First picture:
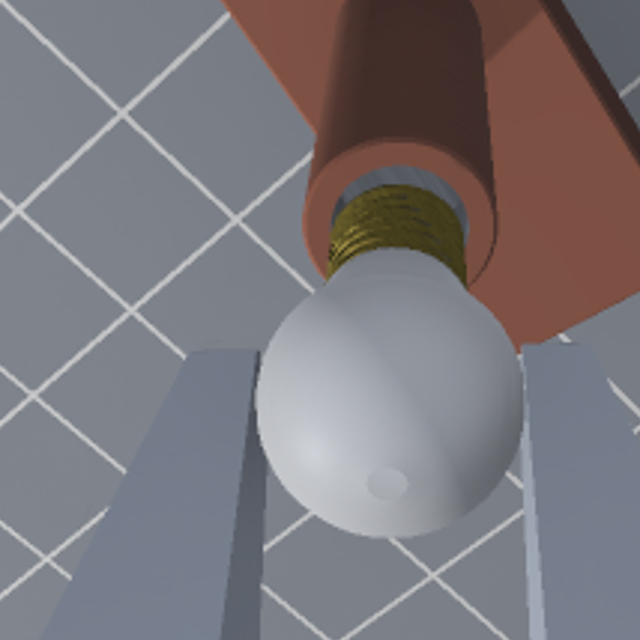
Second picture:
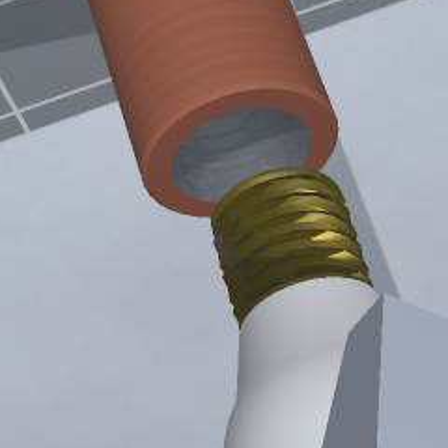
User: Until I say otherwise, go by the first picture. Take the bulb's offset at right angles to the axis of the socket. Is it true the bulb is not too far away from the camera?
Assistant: Yes
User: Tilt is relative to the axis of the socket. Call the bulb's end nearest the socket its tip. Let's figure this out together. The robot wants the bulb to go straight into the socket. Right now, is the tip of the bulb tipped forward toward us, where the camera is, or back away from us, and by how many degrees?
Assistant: Forward toward us, 3 degrees.
